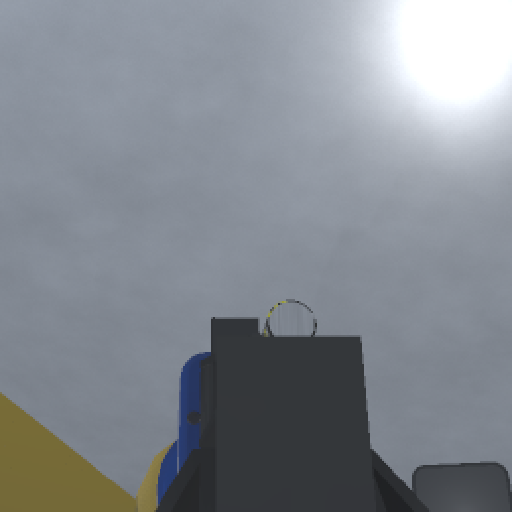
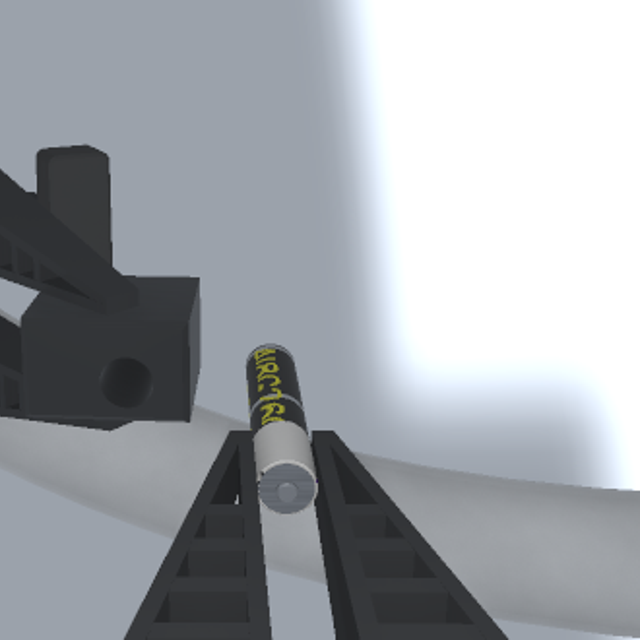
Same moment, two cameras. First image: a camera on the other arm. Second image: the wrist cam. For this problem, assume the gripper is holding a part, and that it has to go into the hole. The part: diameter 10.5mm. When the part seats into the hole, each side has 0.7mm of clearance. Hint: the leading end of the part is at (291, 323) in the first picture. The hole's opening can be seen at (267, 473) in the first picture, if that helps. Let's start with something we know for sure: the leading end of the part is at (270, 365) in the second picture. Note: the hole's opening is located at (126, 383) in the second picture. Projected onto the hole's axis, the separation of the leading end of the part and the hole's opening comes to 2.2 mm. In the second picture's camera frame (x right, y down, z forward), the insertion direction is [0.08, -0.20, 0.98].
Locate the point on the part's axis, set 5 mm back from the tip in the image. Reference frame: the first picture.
(288, 331)
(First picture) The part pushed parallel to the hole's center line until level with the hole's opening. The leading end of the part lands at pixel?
(292, 318)
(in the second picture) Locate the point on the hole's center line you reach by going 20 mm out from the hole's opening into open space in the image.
(110, 426)
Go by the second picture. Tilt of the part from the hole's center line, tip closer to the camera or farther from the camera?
Closer
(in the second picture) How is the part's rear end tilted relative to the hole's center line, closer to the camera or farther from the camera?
Farther
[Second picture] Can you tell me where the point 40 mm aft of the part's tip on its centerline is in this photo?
(284, 475)
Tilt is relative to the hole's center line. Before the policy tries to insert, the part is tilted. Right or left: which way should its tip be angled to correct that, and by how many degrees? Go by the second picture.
Right, 4 degrees
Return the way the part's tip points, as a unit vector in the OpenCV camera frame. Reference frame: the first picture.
[0.06, -0.44, -0.90]
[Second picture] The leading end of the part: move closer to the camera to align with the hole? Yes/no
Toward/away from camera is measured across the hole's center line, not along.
No
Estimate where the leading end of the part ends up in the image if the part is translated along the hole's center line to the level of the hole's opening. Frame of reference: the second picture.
(270, 361)
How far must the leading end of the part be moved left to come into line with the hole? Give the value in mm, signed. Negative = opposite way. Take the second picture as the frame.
+30
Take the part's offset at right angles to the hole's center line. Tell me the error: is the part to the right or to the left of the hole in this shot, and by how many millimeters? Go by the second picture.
To the right, 30 millimeters
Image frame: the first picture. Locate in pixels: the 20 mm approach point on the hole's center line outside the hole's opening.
(262, 498)
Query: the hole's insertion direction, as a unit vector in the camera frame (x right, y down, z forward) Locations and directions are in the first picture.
[0.00, -0.49, -0.87]
